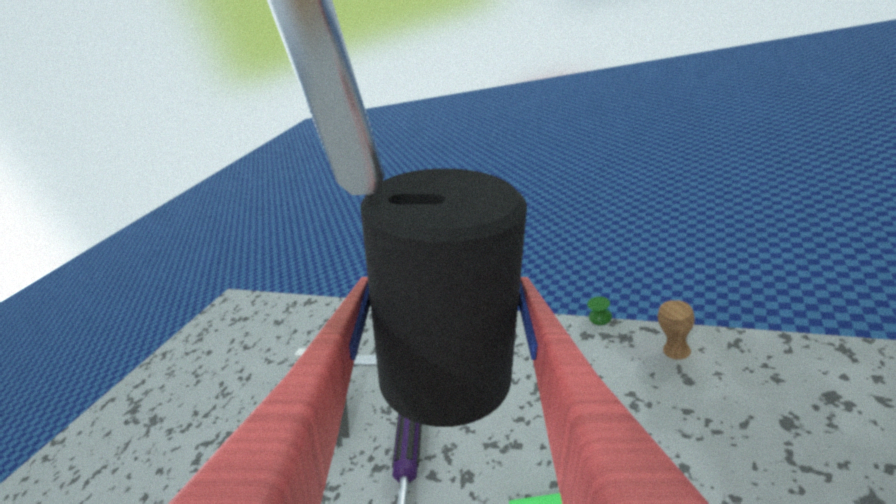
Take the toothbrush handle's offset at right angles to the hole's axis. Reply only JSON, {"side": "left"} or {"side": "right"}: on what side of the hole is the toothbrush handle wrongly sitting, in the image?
{"side": "left"}
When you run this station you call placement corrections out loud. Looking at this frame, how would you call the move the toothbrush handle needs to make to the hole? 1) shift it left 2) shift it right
2
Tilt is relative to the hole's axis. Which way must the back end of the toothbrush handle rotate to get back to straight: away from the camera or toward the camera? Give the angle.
Away from the camera, 5.4°
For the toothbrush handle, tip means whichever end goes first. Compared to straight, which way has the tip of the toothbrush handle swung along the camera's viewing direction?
Away from the camera
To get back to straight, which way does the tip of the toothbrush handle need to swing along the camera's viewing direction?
Toward the camera
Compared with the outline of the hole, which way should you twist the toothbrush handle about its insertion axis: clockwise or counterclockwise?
Twist it counterclockwise.
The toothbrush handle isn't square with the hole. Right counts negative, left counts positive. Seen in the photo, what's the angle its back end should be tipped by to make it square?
-11.6°
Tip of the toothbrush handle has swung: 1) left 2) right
2
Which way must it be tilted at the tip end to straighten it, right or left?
left
